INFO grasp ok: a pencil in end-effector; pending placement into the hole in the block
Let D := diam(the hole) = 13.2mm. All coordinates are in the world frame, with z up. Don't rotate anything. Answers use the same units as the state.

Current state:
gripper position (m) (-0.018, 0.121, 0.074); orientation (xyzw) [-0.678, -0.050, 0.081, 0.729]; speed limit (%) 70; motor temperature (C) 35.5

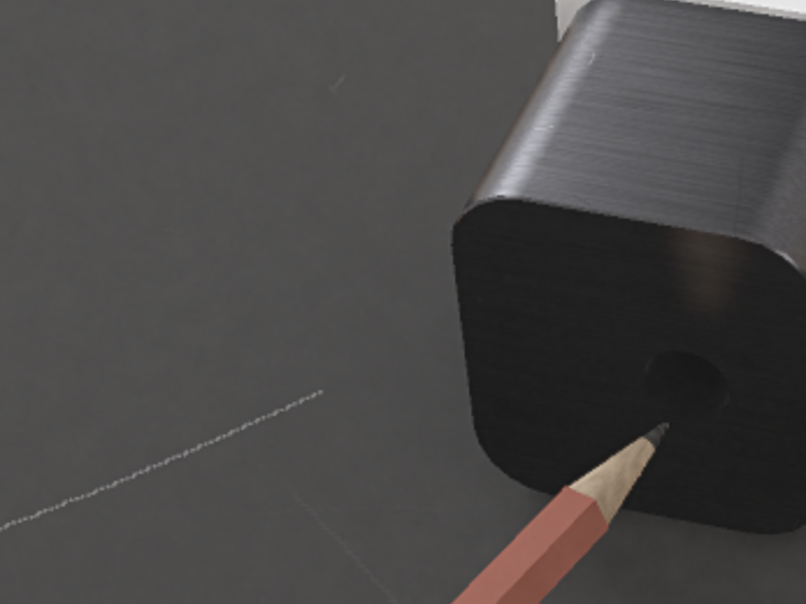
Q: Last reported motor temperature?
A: 35.5 C
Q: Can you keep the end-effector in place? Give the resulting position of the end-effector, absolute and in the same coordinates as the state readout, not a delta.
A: (-0.018, 0.121, 0.074)
